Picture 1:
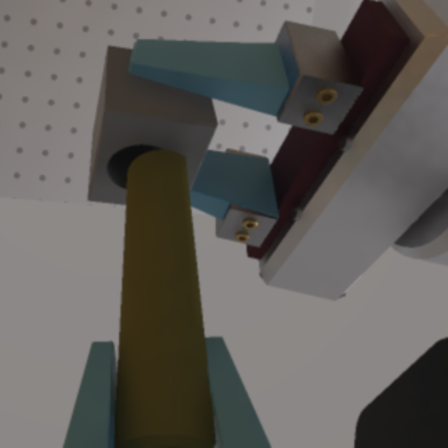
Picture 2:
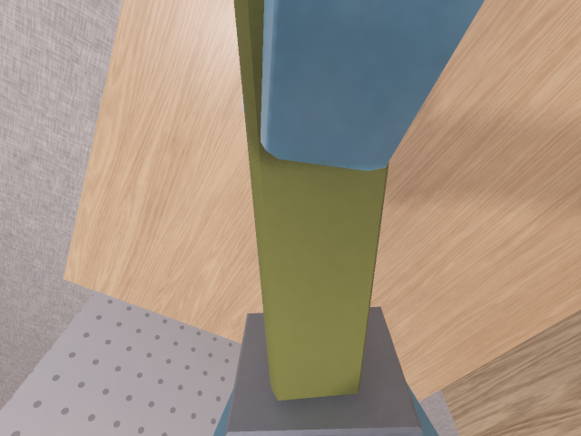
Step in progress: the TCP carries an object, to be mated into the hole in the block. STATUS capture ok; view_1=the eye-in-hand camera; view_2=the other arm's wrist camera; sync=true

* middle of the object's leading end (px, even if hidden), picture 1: [161, 173]
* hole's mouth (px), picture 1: [141, 169]
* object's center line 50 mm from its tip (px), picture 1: [167, 338]
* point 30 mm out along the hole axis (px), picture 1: [144, 257]
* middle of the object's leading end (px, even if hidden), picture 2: [314, 374]
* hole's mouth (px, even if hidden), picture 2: [311, 352]
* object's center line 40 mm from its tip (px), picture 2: [316, 222]
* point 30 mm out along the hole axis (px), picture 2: [303, 258]
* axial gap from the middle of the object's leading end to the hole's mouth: 0.0009 m
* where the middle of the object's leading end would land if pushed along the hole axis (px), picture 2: [314, 376]
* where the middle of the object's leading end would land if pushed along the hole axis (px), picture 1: [161, 170]
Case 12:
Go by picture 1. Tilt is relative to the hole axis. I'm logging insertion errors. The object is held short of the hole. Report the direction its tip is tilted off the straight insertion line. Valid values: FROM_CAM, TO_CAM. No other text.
FROM_CAM
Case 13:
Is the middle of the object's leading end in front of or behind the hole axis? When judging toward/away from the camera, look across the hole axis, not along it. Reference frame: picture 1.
behind
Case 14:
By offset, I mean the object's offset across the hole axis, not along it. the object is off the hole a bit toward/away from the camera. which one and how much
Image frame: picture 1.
away, 1.2 mm
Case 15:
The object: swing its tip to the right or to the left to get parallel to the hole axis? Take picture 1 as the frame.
left
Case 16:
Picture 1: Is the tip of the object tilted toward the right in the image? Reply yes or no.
yes
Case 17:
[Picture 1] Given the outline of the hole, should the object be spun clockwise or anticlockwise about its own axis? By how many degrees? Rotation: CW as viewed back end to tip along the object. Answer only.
clockwise, 5 deg
